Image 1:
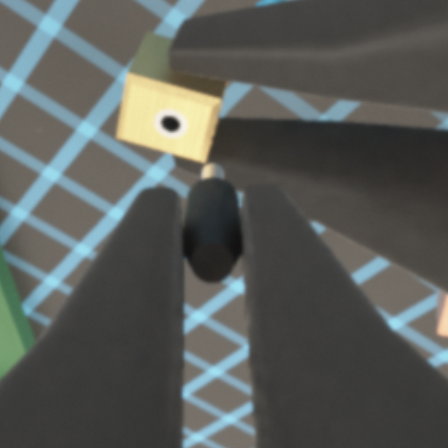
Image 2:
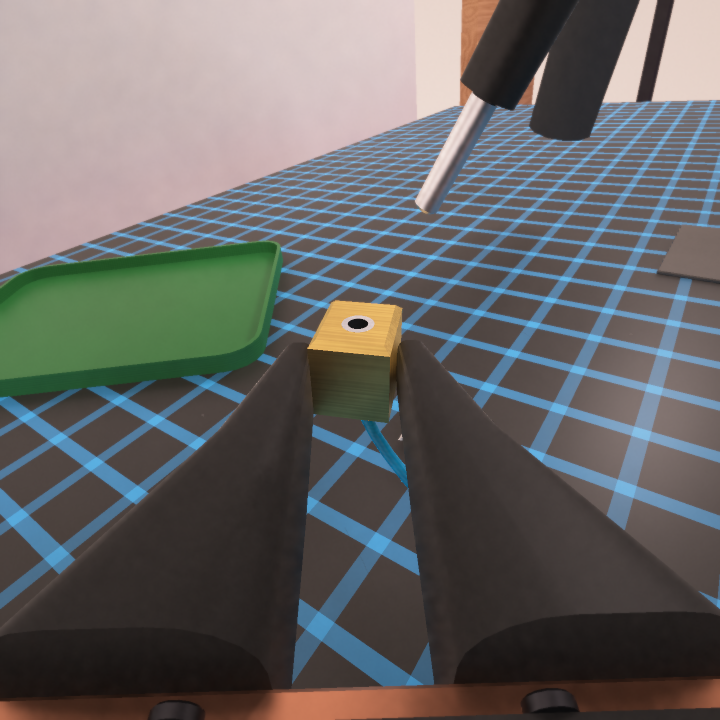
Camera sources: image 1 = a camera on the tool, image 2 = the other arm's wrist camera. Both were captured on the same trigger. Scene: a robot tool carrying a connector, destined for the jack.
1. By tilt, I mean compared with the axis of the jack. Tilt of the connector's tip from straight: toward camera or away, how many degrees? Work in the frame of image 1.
Away, 25.2°

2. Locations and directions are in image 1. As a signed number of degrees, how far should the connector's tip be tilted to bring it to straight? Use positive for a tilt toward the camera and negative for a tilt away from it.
+25.2°

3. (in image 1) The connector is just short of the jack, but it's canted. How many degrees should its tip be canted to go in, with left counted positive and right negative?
-2.4°

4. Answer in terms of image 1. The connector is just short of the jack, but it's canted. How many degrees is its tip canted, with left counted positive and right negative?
+2.4°

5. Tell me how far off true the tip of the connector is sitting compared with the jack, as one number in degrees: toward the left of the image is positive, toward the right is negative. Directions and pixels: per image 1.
2.4°

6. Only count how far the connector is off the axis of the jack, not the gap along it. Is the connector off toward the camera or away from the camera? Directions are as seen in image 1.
toward the camera

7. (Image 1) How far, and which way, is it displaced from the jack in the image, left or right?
11.0 mm right

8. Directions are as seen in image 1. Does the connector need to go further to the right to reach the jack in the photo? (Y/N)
N

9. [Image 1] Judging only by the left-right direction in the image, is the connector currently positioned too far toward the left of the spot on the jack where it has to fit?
No
